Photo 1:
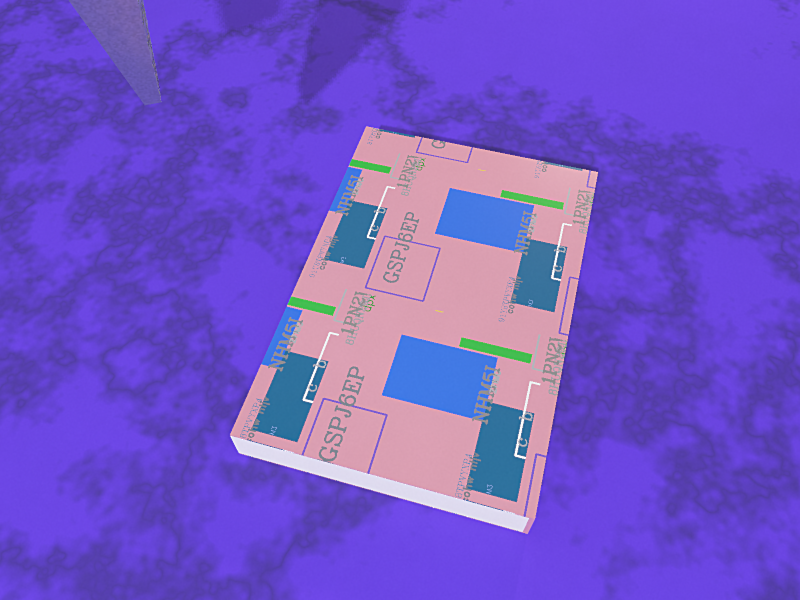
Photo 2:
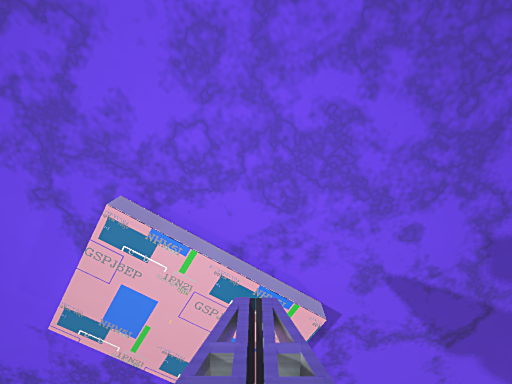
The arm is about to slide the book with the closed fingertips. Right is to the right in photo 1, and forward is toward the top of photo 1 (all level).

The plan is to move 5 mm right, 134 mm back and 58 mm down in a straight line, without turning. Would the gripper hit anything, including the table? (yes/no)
no
